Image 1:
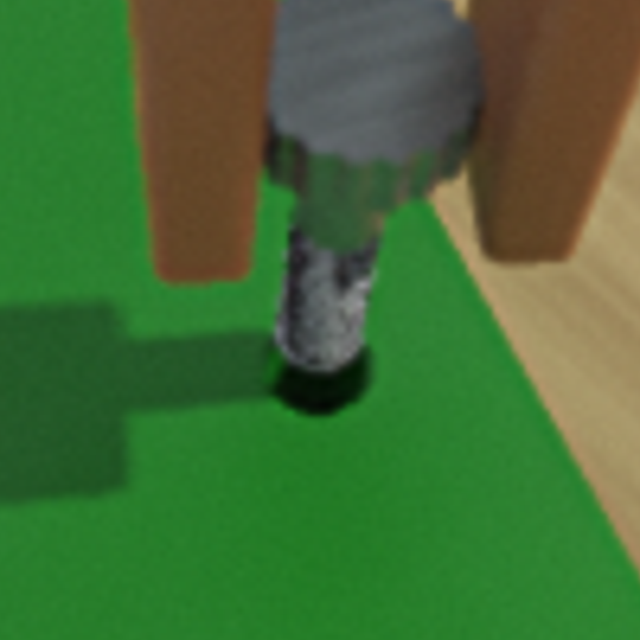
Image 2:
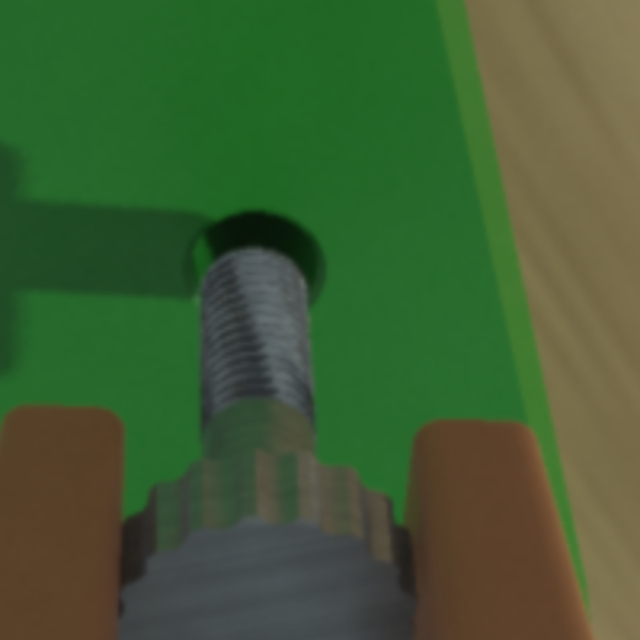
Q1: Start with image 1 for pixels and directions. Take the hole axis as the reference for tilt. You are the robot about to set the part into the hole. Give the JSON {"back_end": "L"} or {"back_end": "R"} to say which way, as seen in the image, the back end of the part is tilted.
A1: {"back_end": "R"}
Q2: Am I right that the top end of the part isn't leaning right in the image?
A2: No
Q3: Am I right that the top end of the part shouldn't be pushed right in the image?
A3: Yes
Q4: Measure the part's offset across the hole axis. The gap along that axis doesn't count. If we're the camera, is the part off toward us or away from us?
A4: away from us
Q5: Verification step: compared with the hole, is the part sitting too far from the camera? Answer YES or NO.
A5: YES
